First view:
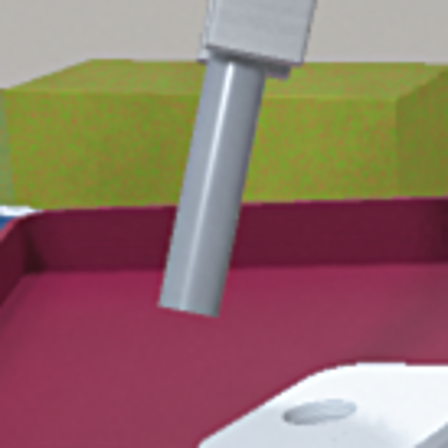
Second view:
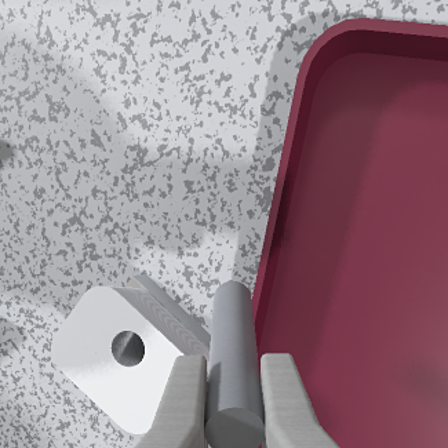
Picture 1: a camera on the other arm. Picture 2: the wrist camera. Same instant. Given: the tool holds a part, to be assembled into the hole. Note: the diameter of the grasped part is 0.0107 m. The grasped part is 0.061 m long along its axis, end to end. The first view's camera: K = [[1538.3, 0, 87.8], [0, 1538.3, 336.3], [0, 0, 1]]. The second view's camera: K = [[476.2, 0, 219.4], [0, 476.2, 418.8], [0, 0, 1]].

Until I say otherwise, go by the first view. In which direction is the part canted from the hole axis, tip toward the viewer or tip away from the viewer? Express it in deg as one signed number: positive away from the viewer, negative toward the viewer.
-14
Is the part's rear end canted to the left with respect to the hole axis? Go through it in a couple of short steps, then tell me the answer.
Tip at [188, 311]
30 mm back along its center line: [222, 143]
If it were straight, that would be at [158, 143]
The difference has a component of 62.2 px to the right
At about 5.79 px/mm, that's 62.2 / 5.79 = 10.7 mm
Its rear end leans asin(10.7 / 30) = 21° that way, so its tip points to the left
So: No
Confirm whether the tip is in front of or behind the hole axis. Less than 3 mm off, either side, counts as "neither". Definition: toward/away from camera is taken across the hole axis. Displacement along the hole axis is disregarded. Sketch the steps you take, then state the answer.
The first view: tip at [188, 311], hole at [319, 411]
The second view: tip at [232, 299], hole at [128, 349]
Let g be the gap along the axis, d the offset away from the first view's camera, and s the offset to the right in the first view
s ≈ -18.4 mm
In the first view it looks 20.9 mm out along the axis: 0.95 g + 0.31 d + 0.01 s = 20.9
In the second view it looks -31.3 mm out along the axis: 0.41 g - 0.87 d + 0.28 s = -31.3
Solving: g = 10.7 mm, d = 35.1 mm
So: Behind
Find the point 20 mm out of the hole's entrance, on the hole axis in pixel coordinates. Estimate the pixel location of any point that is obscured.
[299, 287]
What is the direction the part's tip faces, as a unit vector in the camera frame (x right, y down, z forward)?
[-0.19, 0.98, 0.04]
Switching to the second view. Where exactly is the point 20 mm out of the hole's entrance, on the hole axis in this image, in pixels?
[99, 355]
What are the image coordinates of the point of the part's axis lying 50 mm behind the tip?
[234, 398]
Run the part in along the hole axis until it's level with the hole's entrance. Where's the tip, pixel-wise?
[239, 299]
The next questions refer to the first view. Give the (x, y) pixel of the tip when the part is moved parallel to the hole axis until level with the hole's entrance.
[198, 369]
